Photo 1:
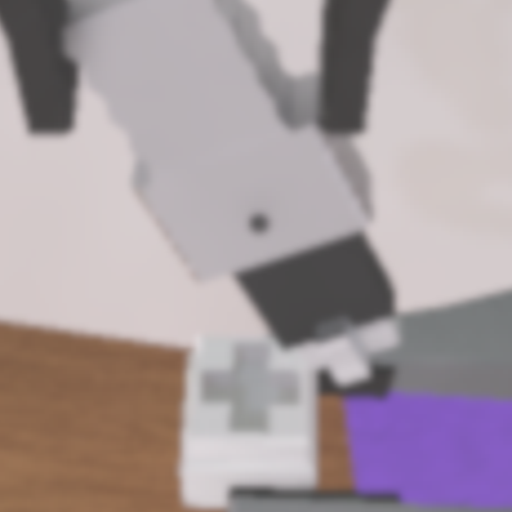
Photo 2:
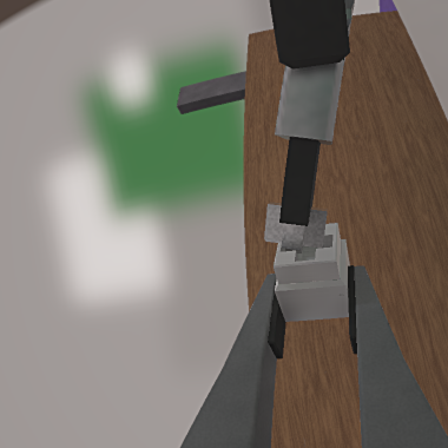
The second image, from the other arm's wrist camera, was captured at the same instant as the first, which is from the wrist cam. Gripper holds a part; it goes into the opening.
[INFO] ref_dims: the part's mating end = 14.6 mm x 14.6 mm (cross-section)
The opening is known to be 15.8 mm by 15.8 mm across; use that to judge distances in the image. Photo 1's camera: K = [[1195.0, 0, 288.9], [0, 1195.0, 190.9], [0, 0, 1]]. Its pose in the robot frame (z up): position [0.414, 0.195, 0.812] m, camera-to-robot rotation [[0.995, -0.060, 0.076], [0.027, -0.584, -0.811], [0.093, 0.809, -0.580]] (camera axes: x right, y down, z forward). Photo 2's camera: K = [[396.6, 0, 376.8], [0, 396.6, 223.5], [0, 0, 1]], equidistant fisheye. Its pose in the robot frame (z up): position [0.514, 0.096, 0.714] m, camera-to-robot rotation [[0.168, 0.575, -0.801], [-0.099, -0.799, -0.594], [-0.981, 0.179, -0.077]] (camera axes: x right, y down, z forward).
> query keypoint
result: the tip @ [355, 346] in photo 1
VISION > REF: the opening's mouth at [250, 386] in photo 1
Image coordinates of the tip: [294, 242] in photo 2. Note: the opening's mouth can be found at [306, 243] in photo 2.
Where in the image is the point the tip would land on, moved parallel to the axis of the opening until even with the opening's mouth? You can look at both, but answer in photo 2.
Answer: [304, 279]
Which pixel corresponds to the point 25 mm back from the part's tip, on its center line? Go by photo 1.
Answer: [284, 228]
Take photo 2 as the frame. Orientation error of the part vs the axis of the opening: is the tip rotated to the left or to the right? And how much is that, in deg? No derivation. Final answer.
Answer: 20° left
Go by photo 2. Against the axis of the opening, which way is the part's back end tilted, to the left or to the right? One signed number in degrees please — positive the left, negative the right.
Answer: -20
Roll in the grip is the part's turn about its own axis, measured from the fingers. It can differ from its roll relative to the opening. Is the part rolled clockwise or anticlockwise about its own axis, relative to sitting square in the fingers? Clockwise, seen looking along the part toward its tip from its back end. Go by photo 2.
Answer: Clockwise
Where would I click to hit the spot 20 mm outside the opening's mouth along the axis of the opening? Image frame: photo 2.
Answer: [293, 185]
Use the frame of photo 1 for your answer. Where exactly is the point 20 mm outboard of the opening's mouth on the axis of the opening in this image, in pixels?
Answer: [250, 321]
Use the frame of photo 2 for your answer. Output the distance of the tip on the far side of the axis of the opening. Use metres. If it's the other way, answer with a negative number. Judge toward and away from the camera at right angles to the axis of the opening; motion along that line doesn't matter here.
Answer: -0.015
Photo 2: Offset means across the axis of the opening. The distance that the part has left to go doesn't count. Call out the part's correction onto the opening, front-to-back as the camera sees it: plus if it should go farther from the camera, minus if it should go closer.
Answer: +15 mm
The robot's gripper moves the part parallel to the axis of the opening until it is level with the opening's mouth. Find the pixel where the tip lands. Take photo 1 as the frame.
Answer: [349, 386]
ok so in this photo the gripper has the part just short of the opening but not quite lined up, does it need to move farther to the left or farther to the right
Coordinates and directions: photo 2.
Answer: farther to the right
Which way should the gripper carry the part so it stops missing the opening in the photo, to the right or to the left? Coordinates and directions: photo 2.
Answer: It should carry it to the right.
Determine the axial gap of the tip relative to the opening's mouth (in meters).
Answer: 0.013
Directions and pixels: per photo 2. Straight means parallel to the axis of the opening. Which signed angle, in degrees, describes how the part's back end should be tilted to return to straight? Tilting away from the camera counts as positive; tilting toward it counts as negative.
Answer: -24°
